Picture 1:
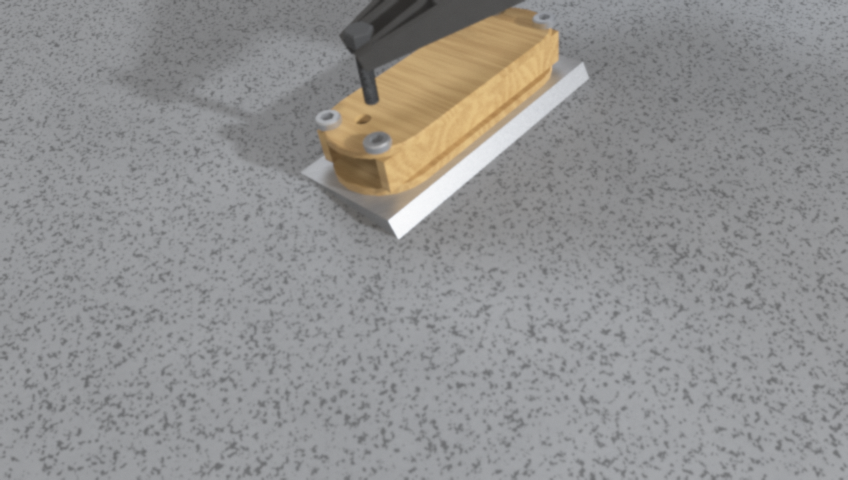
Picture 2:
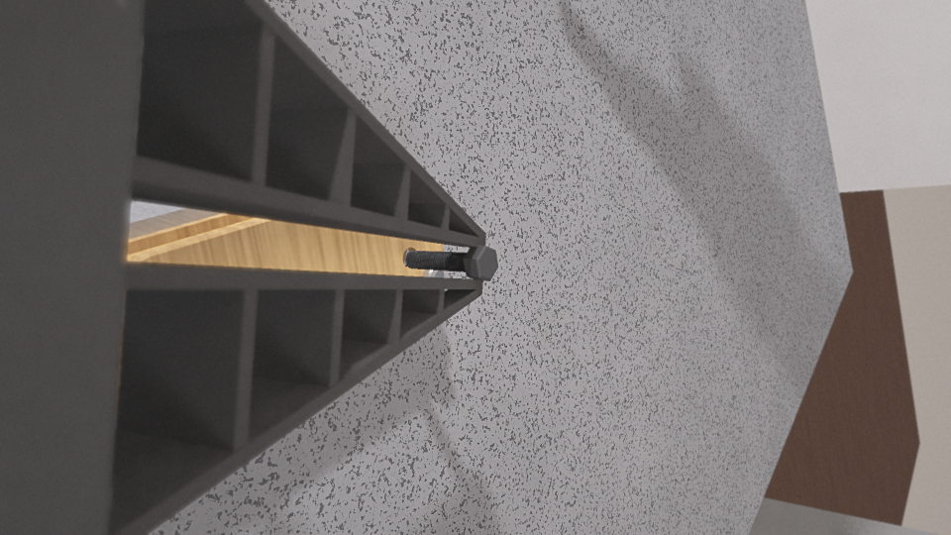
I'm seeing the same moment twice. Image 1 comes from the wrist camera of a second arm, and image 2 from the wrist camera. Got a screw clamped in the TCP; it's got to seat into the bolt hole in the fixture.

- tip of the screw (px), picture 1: x=371, y=101
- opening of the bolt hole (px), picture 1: x=362, y=119
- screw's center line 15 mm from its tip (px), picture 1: x=361, y=49
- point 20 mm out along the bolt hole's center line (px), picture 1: x=345, y=48
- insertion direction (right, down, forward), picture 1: [0.13, 0.71, 0.69]
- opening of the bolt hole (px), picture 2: x=410, y=257
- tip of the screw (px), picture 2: x=411, y=259
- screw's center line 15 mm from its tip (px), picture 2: x=466, y=262
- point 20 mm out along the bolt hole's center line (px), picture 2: x=481, y=268
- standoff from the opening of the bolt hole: 3.9 mm
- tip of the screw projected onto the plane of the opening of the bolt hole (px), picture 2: x=398, y=257
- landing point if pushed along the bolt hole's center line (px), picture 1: x=374, y=113
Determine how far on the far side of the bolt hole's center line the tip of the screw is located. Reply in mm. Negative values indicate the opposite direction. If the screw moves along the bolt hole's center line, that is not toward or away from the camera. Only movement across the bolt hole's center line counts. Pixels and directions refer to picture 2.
-3.5
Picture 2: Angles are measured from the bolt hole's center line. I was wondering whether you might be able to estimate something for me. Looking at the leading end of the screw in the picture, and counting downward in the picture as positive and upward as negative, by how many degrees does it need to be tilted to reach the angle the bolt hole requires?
-4°
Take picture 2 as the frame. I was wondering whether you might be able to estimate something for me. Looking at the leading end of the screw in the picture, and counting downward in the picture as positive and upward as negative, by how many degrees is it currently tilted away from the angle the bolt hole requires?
+4°
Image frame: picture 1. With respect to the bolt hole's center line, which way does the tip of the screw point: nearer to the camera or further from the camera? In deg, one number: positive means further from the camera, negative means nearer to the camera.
4
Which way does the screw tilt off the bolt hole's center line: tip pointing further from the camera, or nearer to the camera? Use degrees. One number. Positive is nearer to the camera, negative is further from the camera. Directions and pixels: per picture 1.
-4
